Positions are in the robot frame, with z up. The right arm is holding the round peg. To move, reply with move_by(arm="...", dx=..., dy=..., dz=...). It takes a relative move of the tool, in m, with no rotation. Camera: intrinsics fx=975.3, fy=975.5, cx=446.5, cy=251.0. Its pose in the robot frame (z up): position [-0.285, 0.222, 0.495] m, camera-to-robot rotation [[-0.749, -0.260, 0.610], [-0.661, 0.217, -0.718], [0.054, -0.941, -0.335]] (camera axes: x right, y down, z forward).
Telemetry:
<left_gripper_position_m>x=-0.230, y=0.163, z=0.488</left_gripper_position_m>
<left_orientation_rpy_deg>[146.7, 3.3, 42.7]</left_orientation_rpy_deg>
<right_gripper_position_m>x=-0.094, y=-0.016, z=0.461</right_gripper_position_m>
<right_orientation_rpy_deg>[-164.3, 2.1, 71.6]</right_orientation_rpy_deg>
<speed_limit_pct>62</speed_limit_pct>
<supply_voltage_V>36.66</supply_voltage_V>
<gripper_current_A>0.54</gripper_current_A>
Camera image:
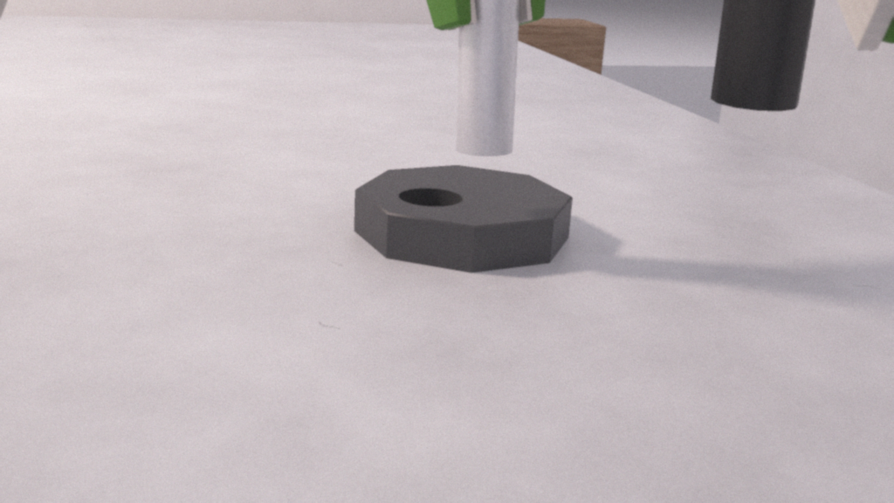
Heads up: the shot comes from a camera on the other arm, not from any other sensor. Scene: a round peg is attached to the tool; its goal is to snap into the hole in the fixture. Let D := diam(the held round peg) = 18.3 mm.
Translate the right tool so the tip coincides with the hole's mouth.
move_by(arm="right", dx=0.021, dy=0.001, dz=-0.020)

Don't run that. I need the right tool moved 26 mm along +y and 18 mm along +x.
move_by(arm="right", dx=0.018, dy=0.026, dz=0.000)
